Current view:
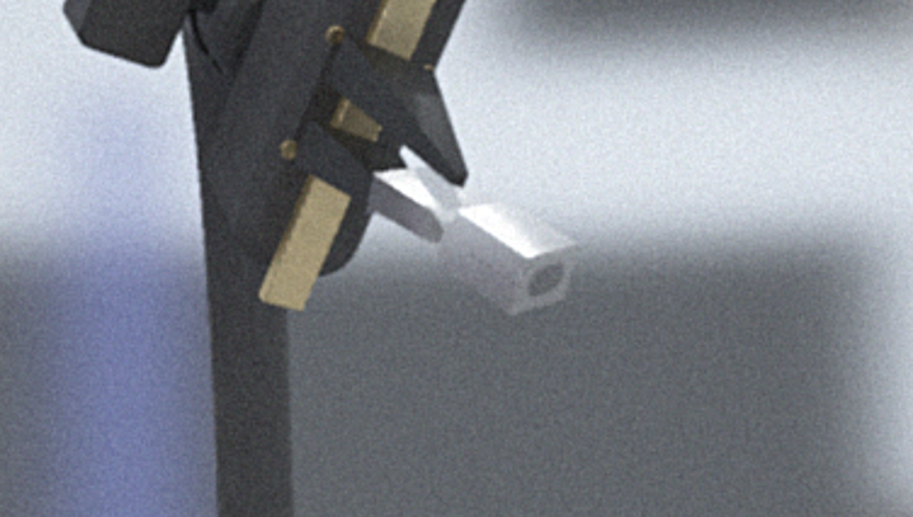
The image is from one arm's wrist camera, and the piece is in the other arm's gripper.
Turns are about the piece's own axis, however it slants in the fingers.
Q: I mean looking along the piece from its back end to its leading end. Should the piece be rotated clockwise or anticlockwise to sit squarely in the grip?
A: anticlockwise
